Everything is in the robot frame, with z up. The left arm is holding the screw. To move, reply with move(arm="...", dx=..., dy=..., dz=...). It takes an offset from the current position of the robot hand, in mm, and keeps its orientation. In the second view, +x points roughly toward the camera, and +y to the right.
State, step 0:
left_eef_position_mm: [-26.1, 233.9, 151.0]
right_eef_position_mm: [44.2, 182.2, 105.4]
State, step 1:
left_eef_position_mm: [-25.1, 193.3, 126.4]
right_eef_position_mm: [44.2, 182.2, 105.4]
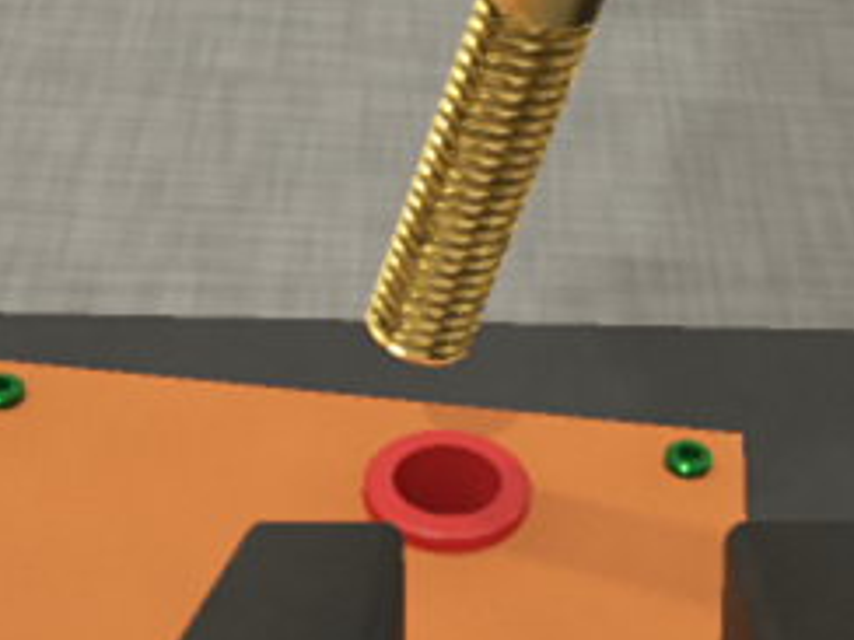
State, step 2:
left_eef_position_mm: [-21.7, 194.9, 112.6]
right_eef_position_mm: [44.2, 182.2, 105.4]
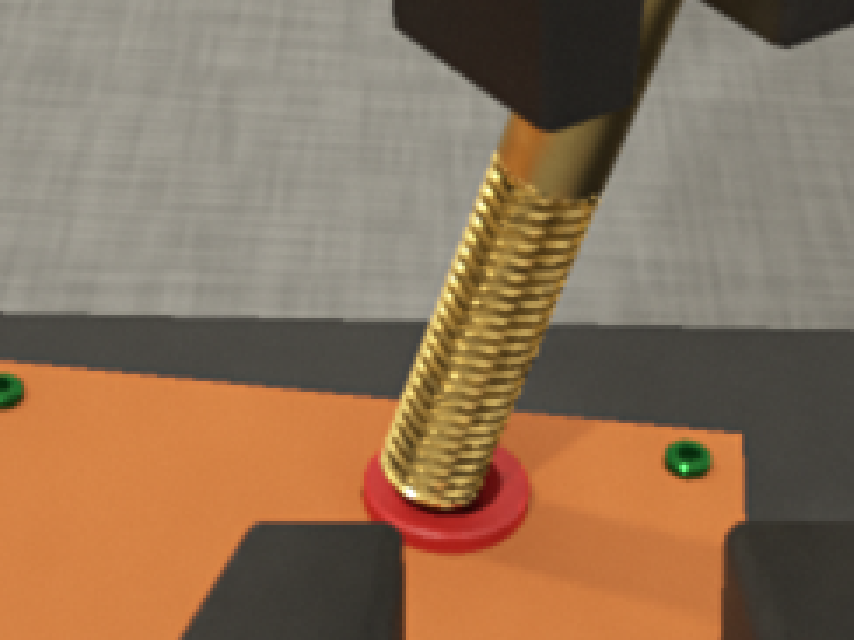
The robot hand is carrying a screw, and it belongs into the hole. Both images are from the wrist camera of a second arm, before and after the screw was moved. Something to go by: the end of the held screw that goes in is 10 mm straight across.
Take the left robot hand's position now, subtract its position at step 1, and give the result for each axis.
[3.4, 1.6, -13.8]
